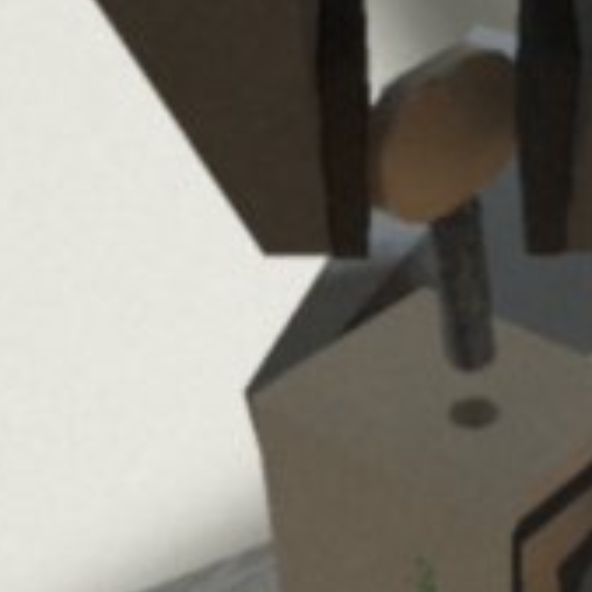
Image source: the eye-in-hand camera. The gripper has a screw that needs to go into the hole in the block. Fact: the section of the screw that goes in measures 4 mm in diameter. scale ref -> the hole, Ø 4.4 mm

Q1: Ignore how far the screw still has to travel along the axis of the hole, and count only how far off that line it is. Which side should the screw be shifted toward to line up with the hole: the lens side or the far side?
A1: the far side
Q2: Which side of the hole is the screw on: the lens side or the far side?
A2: the lens side
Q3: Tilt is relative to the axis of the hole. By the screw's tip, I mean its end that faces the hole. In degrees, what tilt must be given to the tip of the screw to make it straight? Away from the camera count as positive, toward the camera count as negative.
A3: -4°
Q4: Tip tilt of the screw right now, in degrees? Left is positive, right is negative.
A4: -3°
